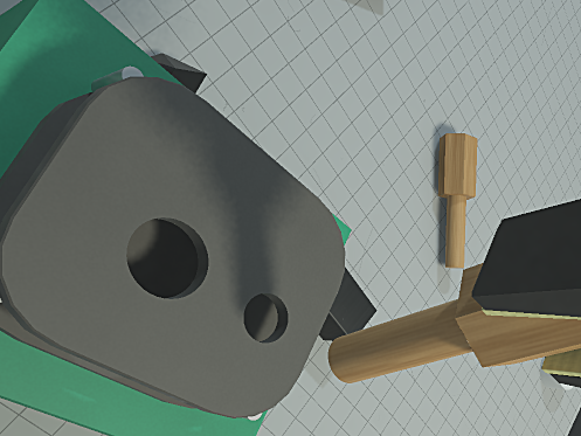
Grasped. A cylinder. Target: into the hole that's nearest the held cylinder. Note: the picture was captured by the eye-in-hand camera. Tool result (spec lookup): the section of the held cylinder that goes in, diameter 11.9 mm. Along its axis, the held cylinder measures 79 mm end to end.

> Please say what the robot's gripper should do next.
Tilt the cylinder's back end 16 deg toward the bottom of the picture, pivoting on its tip. Shift the cylinder 8.9 mm toward the top of the picture and 1.7 mm nearer to the camera. Then guide it straight in.
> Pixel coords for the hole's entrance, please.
[266, 318]
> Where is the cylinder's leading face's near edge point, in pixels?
[328, 358]
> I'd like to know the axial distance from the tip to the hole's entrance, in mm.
32.7
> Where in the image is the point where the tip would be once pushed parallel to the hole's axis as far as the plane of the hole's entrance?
[269, 350]
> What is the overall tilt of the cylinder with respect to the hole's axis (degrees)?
16
